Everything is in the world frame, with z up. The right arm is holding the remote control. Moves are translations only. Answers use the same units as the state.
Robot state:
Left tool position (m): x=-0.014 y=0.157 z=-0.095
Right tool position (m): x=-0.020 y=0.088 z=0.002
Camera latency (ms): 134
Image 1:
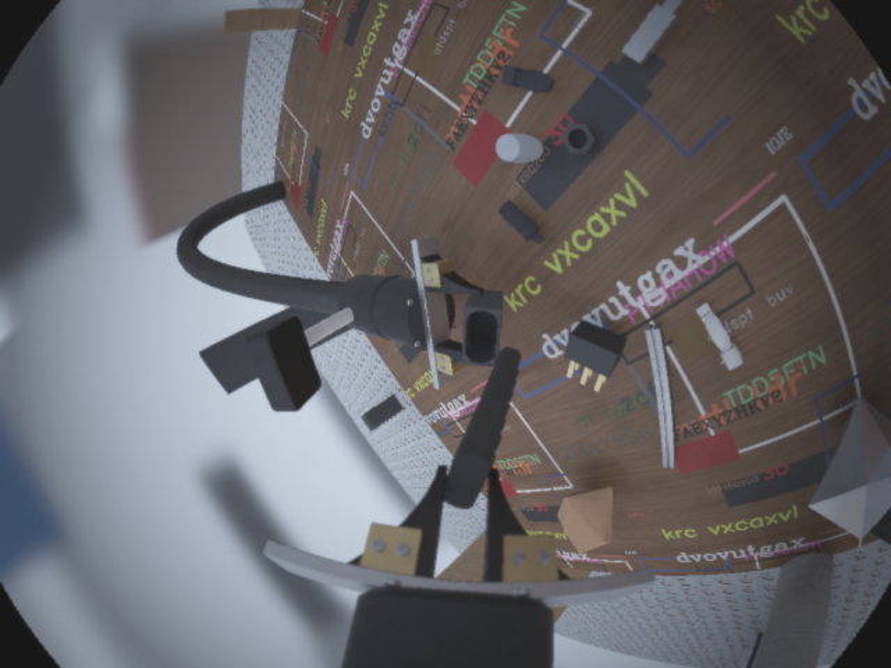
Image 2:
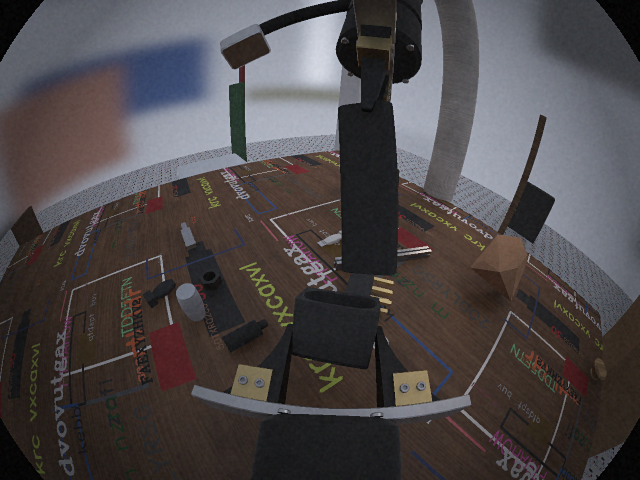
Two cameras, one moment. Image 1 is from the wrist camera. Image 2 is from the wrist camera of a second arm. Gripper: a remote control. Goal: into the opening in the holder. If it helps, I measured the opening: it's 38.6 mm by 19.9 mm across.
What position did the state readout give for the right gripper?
x=-0.020 y=0.088 z=0.002
